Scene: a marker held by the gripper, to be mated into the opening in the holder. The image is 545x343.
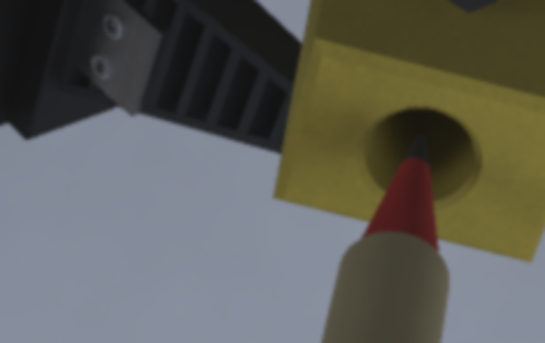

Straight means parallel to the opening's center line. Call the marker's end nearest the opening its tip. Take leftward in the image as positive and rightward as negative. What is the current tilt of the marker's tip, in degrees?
-4°
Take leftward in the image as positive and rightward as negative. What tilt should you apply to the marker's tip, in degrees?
4°
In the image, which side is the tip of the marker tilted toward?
Right
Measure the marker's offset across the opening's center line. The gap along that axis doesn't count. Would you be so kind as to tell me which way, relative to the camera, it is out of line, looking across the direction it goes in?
Toward the camera
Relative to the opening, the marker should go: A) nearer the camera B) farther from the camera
B
